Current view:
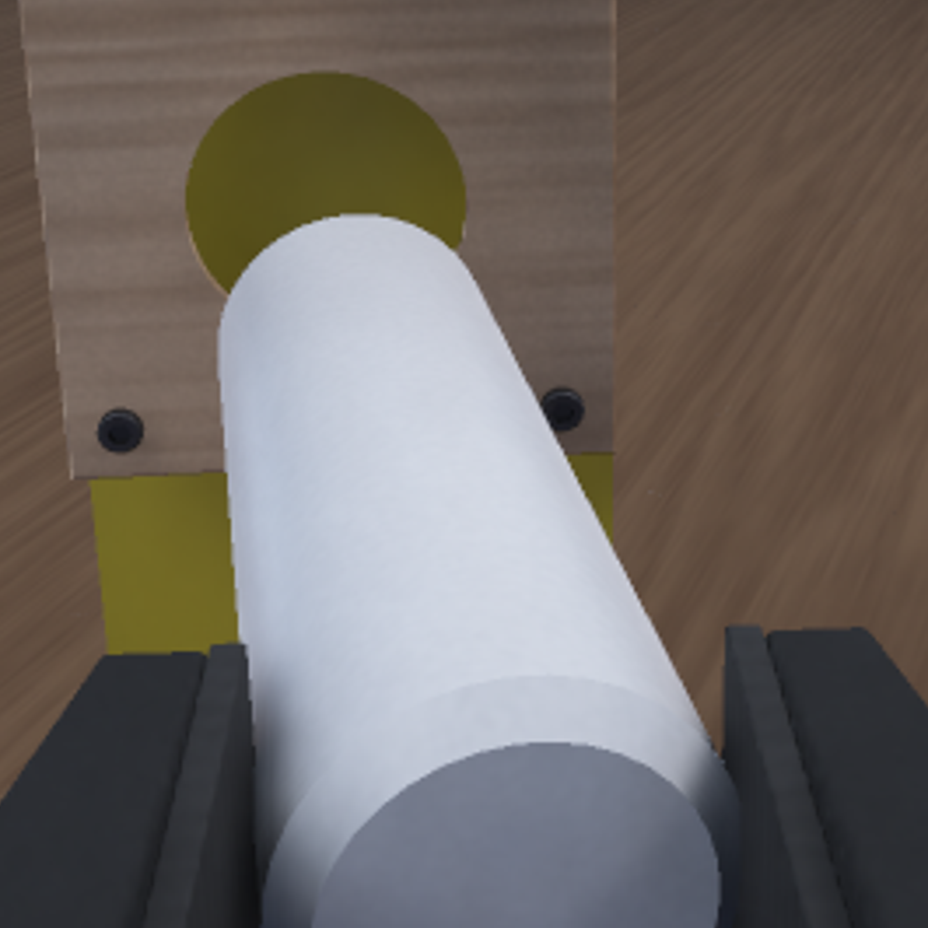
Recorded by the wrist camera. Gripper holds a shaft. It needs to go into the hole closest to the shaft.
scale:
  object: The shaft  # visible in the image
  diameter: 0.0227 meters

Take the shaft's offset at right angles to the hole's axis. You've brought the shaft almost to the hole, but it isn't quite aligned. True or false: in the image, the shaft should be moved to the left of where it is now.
True

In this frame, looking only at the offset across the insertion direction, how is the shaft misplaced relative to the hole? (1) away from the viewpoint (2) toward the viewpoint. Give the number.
1

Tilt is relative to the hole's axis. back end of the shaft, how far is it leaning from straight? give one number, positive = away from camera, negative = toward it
-2°

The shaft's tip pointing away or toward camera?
away

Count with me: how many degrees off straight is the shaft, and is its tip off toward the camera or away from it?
2 degrees, away from the camera.

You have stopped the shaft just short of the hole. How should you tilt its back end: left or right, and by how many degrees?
Left, 7°

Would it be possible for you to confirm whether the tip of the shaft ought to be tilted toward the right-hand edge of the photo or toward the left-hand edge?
It ought to be tilted toward the right-hand edge.

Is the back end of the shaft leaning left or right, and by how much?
Right, 7°
